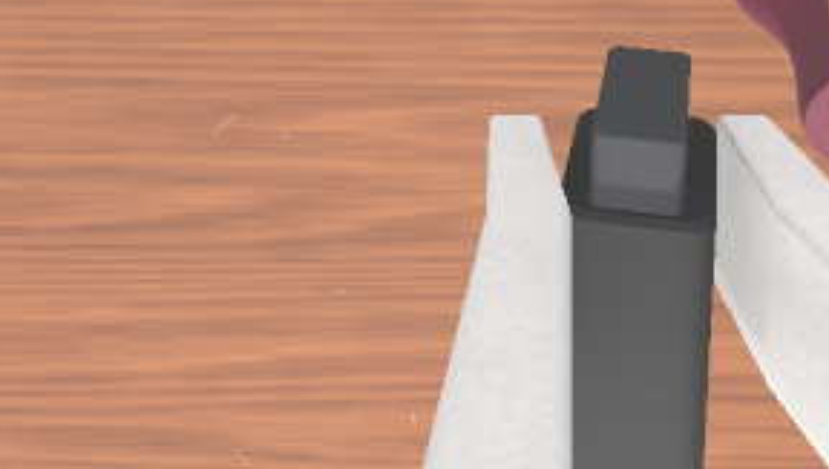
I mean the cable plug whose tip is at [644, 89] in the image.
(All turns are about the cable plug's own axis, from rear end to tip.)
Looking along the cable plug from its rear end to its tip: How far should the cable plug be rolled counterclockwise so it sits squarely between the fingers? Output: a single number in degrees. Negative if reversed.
-15

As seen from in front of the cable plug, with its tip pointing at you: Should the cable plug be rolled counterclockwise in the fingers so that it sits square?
yes

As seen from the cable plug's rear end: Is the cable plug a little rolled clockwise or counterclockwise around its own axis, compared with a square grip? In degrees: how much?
counterclockwise, 15 degrees

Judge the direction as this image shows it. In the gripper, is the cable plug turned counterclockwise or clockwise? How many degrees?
clockwise, 15 degrees
